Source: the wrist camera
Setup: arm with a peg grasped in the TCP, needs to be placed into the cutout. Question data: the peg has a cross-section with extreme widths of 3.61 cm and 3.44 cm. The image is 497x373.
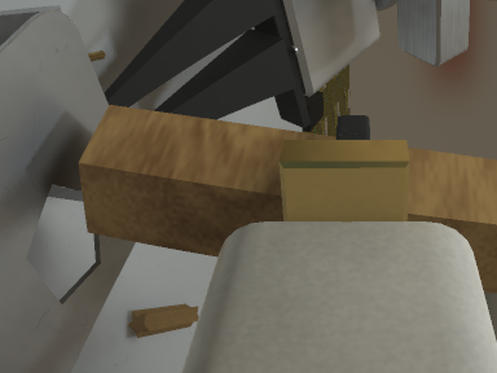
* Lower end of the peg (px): [105, 170]
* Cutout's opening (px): [68, 241]
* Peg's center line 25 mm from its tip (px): [186, 183]
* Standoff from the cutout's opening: 12.9 mm
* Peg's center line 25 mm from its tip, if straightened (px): [179, 177]
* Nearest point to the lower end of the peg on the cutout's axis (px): [101, 247]
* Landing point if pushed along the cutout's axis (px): [71, 166]
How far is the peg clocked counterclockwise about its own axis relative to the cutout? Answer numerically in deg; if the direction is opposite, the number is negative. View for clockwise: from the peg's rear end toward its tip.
-15
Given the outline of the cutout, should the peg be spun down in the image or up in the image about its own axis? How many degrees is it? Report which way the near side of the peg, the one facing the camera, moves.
15° down
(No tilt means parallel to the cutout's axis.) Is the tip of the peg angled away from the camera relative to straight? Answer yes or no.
no
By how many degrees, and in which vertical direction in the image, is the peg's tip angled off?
3° up
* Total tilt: 14°
